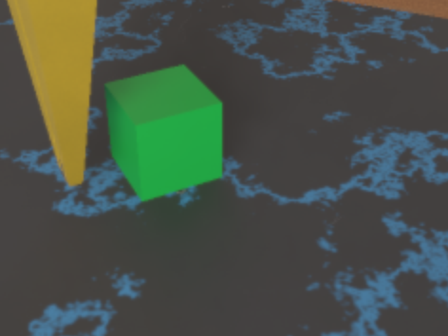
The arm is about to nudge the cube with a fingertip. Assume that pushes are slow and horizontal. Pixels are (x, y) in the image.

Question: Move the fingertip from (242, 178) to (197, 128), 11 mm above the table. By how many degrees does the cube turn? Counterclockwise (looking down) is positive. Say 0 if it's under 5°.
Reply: 45
